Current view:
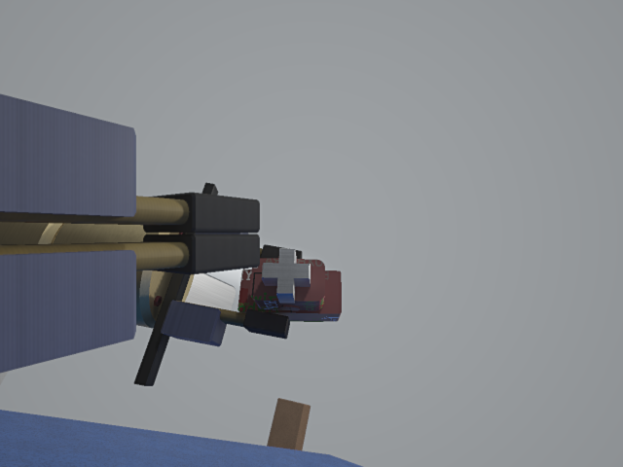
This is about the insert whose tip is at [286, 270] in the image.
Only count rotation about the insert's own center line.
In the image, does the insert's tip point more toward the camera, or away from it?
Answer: toward

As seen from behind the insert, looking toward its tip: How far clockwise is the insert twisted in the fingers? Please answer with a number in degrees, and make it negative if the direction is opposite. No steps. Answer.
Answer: 9
